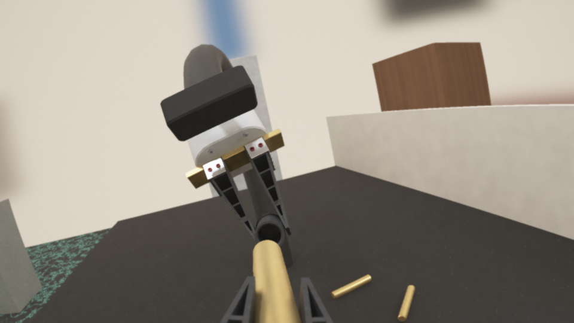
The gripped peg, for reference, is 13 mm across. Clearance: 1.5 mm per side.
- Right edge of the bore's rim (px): [281, 236]
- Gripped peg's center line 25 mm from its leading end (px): [270, 275]

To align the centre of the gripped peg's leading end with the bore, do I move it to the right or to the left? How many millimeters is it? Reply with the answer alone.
Left, 0.2 mm
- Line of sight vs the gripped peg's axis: 21°
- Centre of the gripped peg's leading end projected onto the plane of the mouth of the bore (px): [269, 230]
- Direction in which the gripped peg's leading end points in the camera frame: [-0.11, -0.08, 0.99]

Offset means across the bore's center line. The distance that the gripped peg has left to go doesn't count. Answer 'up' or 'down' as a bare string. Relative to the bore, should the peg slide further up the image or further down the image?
down

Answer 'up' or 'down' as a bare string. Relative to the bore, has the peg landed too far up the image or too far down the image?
up
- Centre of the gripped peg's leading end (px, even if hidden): [267, 252]
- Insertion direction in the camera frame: [-0.03, 0.06, 1.00]

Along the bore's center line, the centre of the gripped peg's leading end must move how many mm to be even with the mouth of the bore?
Unclear from nearly end-on: probably 55 to 77 mm. A look from the side would help.

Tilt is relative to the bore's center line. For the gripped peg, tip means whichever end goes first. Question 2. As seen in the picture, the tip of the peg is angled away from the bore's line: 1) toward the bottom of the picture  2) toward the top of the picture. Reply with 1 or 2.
2

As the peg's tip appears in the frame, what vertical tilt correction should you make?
Tip tilted down
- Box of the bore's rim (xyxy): [257, 224, 281, 247]
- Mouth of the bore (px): [269, 236]
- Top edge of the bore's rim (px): [269, 224]
